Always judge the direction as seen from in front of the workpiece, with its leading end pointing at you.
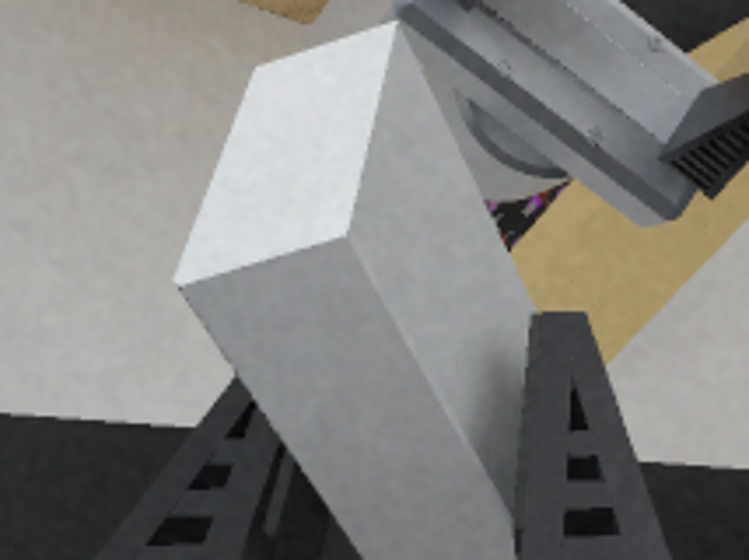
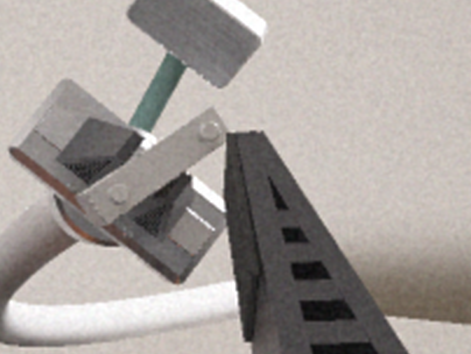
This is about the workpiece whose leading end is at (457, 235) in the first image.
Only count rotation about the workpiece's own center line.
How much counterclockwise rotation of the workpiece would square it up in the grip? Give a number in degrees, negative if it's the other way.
+17
